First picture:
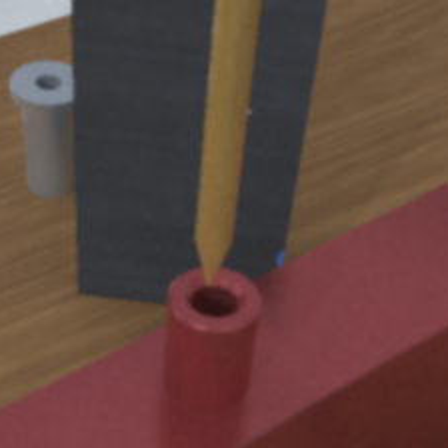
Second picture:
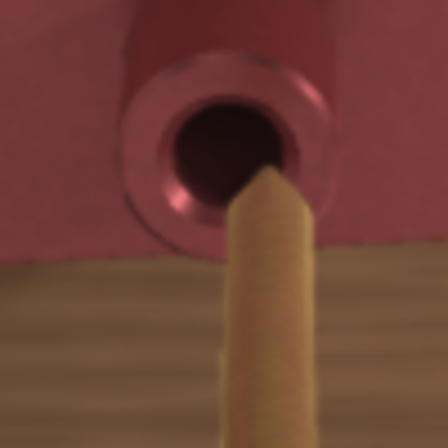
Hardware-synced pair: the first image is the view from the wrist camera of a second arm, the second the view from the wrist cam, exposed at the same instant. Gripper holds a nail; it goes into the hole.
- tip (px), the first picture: [209, 282]
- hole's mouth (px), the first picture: [215, 296]
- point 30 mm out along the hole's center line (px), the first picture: [241, 55]
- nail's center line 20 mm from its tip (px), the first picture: [225, 125]
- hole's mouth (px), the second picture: [228, 162]
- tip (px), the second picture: [268, 171]
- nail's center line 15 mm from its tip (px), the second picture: [268, 299]
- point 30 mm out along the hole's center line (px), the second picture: [221, 430]
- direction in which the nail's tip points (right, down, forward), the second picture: [0.00, -0.53, 0.85]
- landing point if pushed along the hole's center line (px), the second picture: [268, 142]
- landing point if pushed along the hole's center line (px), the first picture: [206, 307]
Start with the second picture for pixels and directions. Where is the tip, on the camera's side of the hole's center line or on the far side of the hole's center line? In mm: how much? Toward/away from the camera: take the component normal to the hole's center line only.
camera's side, 1.1 mm
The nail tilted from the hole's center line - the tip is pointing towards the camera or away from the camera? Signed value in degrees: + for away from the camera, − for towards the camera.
0
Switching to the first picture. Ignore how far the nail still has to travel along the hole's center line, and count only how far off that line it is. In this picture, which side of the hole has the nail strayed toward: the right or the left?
It has strayed toward the left.
